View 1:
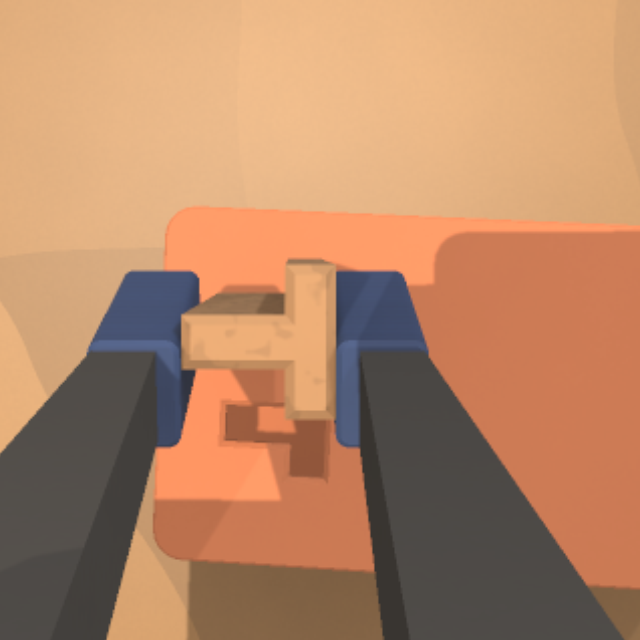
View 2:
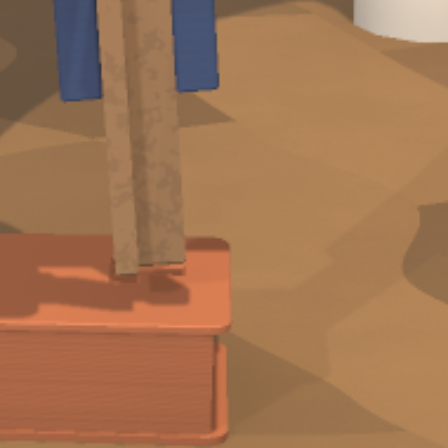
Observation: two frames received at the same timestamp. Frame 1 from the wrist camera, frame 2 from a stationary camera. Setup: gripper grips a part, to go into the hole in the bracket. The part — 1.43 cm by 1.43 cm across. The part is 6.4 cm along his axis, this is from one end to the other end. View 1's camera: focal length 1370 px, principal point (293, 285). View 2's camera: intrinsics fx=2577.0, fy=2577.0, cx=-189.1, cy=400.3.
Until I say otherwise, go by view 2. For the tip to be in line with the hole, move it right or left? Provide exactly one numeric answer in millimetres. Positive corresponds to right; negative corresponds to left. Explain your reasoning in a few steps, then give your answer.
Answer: Tip at (150, 263), hole at (148, 268)
Gap along the axis ≈ 7.9 mm
Pushed straight in, it lands at (149, 298)
Its miss has a component of 2.4 px right
Scale that way ≈ 4.82 px/mm
Offset = 2.4 / 4.82 = 0.5 mm
Final answer: -0.5
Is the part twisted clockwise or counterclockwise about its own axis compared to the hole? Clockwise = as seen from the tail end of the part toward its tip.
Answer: counterclockwise
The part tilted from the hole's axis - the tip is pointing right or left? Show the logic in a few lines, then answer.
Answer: Tip at (150, 263)
50 mm back along its center line: (135, 26)
If it were straight, that would be at (156, 26)
The difference has a component of 21.0 px left
At about 5.12 px/mm, that's 21.0 / 5.12 = 4.1 mm
Its tail end leans asin(4.1 / 50) = 5° that way, so its tip points right
Final answer: right
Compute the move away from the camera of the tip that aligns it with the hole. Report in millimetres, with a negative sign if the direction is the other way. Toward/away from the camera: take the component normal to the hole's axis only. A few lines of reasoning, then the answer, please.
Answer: Tip at (150, 263), hole at (148, 268)
Gap along the axis ≈ 7.9 mm
Pushed straight in, it lands at (149, 298)
Its miss has a component of 29.9 px closer to the camera
Scale that way ≈ 1.76 px/mm
Offset = 29.9 / 1.76 = 17.0 mm
Final answer: 17.0
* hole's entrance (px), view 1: (274, 426)
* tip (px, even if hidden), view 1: (270, 310)
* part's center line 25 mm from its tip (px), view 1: (266, 320)
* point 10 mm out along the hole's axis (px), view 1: (267, 435)
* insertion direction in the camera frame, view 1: [0.08, -0.03, 1.00]
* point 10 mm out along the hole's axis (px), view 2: (149, 224)
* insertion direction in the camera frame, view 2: [0.03, 0.91, 0.41]
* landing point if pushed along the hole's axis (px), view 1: (275, 308)
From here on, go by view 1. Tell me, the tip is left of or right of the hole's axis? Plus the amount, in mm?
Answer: 0.1 mm right
